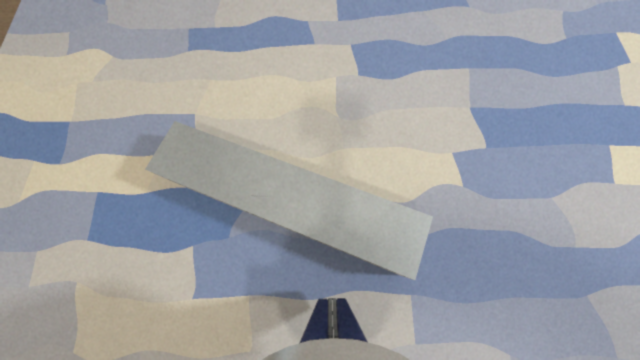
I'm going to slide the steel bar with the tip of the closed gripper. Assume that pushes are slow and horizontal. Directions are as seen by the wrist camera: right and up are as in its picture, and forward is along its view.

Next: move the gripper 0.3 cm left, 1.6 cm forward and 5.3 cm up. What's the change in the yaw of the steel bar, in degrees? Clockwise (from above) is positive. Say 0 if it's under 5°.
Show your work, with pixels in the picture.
The push goes from (332, 306) to (325, 205).
In the picture, it goes mostly up.
The center of mass is at (285, 196).
The push's line passes right of the center of mass.
Pushing up, right of the center of mass, turns it counterclockwise.
Answer: -17

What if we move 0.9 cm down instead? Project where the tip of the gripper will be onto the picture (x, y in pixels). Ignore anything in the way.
(332, 323)

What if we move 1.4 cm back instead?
(333, 321)

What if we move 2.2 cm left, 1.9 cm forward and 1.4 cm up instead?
(295, 268)

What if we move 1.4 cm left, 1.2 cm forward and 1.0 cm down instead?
(308, 314)

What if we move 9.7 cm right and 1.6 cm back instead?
(537, 324)
